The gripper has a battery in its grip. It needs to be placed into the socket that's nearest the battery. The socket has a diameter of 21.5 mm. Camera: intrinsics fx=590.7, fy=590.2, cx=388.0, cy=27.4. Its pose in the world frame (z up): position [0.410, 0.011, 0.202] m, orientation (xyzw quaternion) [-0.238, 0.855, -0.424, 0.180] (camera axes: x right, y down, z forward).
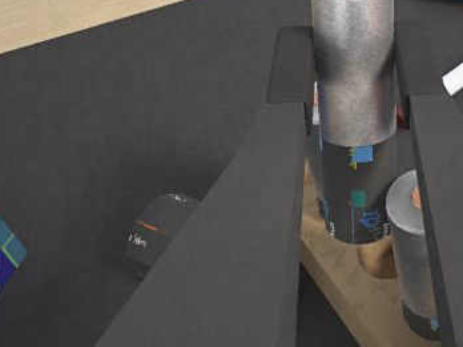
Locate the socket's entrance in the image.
(388, 249)

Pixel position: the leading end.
(361, 221)

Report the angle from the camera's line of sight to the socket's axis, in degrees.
34°

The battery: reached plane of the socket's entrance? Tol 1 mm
No

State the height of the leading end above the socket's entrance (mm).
31 mm

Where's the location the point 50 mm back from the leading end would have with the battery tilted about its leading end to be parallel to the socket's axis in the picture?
(334, 93)

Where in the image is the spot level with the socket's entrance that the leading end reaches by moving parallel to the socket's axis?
(374, 282)

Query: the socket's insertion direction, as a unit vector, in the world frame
[0.00, 0.00, -1.00]

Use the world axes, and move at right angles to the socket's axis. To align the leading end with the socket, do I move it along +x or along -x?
+x

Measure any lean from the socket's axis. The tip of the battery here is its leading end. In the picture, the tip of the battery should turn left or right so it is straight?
right

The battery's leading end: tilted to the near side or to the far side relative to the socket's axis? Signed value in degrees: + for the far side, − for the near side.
-16

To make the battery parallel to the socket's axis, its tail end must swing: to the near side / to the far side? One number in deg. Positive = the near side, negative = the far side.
16

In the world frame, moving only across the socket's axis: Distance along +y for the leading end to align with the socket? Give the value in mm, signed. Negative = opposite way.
-12

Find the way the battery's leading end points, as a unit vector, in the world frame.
[-0.10, 0.29, -0.95]

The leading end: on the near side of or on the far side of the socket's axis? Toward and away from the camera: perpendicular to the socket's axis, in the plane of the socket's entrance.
Near side
